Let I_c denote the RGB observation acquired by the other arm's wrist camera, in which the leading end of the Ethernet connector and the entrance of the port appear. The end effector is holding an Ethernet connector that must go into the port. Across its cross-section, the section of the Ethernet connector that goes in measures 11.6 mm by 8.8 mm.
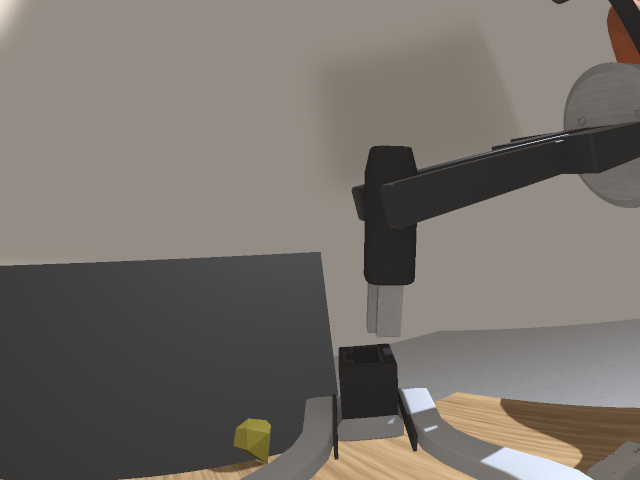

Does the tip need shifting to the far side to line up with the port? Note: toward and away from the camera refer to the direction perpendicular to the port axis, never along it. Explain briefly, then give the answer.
Tip at (385, 329), port at (365, 355)
Gap along the axis ≈ 5.9 mm
Pushed straight in, it lands at (386, 348)
Its miss has a component of 5.4 px to the far side
Scale that way ≈ 1.32 px/mm
Offset = 5.4 / 1.32 = 4.1 mm
Final answer: No
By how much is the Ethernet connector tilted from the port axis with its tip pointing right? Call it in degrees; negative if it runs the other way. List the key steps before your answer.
Tip at (385, 329)
50 mm back along its center line: (390, 150)
If it were straight, that would be at (373, 152)
The difference has a component of 16.1 px right
At about 3.66 px/mm, that's 16.1 / 3.66 = 4.4 mm
Its rear end leans asin(4.4 / 50) = 5° that way, so its tip points left
Final answer: -5
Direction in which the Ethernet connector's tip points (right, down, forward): [0.00, 0.99, 0.13]
